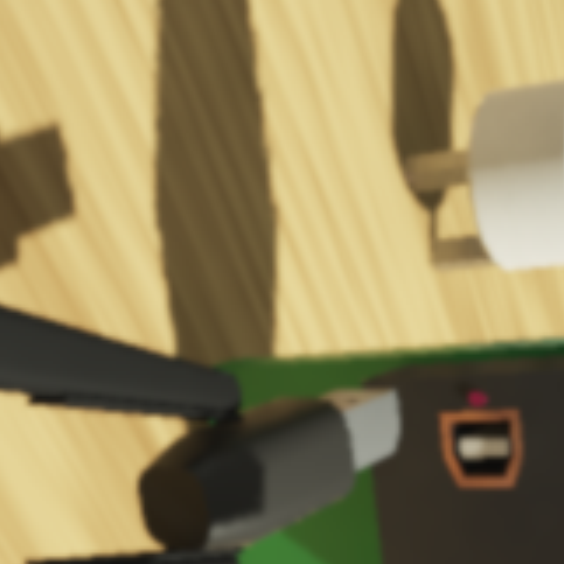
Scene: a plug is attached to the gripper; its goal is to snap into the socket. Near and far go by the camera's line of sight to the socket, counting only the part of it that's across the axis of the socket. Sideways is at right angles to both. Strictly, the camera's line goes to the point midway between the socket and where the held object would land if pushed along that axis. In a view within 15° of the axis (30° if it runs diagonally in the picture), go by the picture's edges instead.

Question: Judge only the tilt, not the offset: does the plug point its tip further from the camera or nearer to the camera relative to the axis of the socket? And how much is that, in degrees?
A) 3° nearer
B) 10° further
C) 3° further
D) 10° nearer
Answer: D

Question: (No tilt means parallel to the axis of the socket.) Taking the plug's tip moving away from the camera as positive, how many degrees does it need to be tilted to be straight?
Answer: 10°
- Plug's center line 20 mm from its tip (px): [265, 467]
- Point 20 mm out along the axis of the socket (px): [424, 485]
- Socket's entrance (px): [482, 449]
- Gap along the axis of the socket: 20.2 mm
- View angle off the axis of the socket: 23°
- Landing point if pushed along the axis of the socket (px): [434, 391]
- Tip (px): [371, 420]

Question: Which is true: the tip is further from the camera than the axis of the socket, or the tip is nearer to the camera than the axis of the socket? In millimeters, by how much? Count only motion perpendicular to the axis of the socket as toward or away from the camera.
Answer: Further, 2.0 mm
